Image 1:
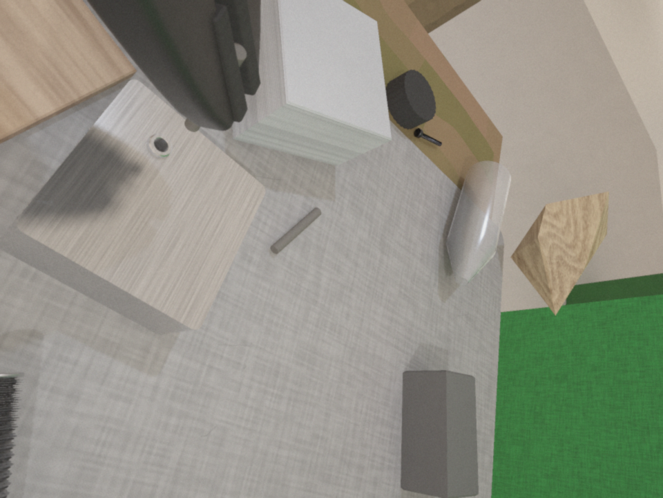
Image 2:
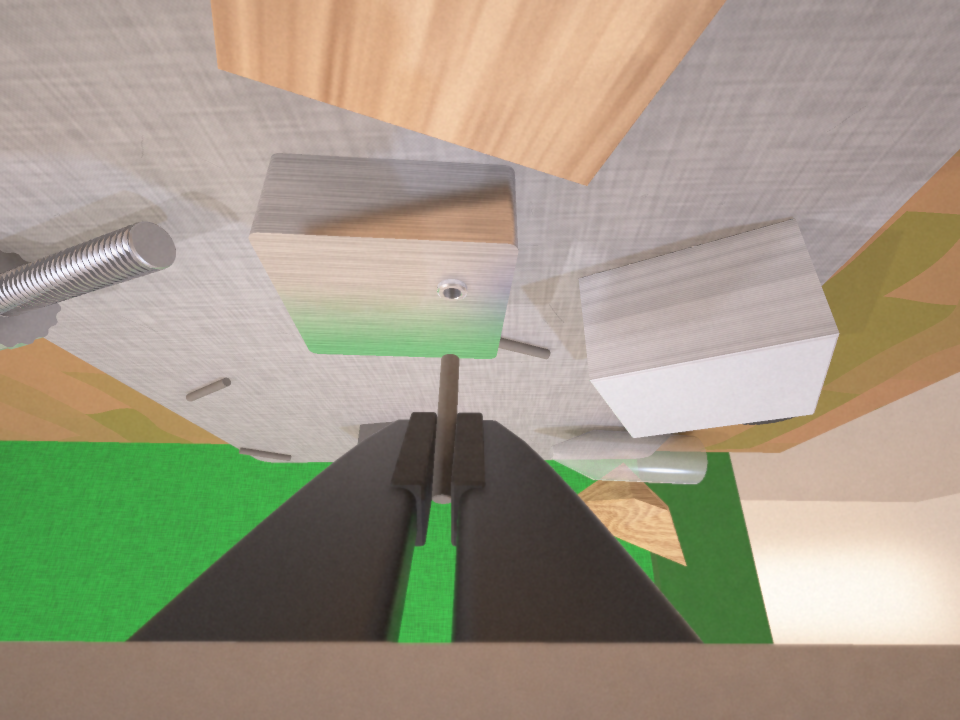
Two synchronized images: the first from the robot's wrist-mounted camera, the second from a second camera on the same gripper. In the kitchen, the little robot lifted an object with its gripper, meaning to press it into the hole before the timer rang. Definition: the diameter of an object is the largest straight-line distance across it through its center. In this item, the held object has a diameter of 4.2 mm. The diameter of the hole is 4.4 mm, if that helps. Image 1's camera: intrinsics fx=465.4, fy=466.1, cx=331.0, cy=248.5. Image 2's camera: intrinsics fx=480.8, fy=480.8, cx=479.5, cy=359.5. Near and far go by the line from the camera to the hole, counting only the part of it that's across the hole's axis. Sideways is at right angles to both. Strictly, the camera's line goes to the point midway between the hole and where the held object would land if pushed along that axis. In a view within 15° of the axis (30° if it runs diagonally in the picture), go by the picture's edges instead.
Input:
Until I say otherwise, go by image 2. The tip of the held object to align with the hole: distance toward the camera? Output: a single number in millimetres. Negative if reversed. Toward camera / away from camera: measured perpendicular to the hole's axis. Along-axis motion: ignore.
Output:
+1
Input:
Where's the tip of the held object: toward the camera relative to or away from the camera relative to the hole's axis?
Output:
Away
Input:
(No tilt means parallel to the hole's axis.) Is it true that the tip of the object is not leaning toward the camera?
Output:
Yes
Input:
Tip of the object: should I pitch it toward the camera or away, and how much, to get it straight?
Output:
Toward, 11°
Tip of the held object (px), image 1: (191, 125)
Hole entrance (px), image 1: (161, 144)
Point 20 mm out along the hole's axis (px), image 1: (193, 118)
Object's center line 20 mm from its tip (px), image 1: (217, 84)
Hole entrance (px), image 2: (452, 293)
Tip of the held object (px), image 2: (450, 358)
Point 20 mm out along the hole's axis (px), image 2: (449, 368)
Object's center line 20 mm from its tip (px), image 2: (446, 437)
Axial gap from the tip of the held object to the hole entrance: 17 mm
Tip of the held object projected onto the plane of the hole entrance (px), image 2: (452, 296)
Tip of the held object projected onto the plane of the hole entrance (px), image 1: (164, 147)
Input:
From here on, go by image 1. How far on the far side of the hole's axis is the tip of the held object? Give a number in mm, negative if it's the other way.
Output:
0
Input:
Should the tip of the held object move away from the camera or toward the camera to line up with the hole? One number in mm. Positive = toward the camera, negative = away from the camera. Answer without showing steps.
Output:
0
